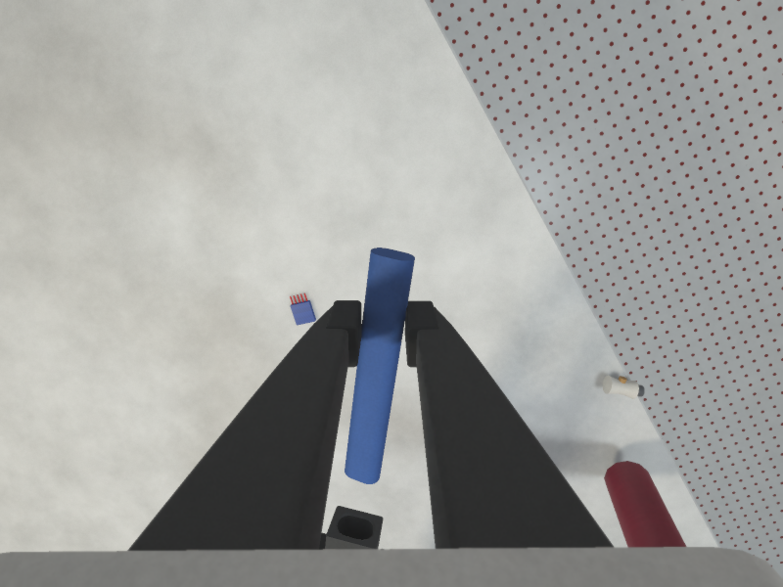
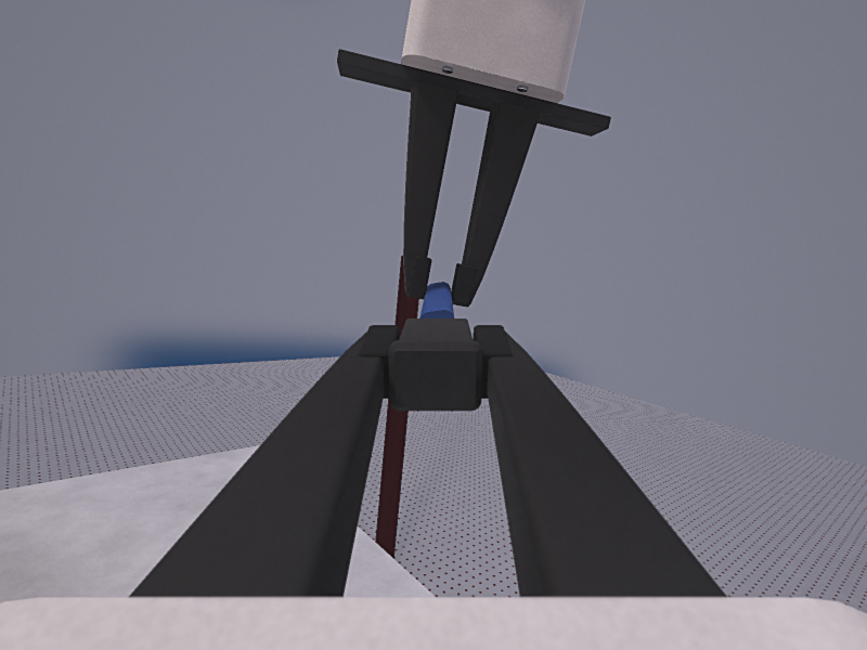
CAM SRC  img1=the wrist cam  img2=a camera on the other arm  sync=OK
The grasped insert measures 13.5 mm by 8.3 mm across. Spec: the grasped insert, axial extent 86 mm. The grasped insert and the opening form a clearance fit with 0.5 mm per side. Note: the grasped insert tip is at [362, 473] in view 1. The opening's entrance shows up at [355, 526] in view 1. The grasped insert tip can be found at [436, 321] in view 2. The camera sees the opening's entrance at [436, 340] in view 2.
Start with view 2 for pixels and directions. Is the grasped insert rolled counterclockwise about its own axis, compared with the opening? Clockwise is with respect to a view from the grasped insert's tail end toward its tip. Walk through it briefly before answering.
Across its tip, its midline runs from [419, 324] to [454, 319]
Matched to the opening, that would run from [419, 321] to [454, 321]
So it's rolled about 8° clockwise
Final answer: no
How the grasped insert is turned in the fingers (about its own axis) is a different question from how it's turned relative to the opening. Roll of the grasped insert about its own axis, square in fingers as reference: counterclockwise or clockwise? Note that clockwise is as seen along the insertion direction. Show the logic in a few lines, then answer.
Across its tip, its midline runs from [419, 324] to [454, 319]
Square in the fingers, that would run from [419, 318] to [454, 325]
So it's rolled about 19° clockwise
Final answer: clockwise
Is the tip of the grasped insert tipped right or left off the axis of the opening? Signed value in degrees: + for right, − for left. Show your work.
Tip at [436, 321]
50 mm back along its center line: [437, 300]
If it were straight, that would be at [437, 300]
The difference has a component of 0.0 px right
At about 2.09 px/mm, that's 0.0 / 2.09 = 0.0 mm
Its tail end leans asin(0.0 / 50) = 0° that way
Final answer: 0
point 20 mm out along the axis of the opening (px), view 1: [360, 488]
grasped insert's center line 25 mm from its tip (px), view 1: [369, 418]
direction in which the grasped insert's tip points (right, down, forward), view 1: [-0.14, 0.92, 0.38]
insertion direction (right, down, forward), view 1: [-0.14, 0.91, 0.38]
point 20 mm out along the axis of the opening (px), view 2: [437, 327]
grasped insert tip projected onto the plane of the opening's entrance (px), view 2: [436, 339]
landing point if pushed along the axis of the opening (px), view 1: [354, 526]
